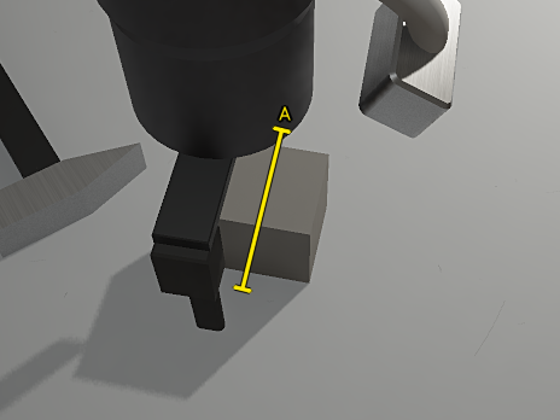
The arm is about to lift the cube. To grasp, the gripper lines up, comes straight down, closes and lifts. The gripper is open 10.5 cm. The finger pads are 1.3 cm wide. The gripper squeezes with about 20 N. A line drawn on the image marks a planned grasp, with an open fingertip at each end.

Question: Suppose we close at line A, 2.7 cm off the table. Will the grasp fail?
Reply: No.
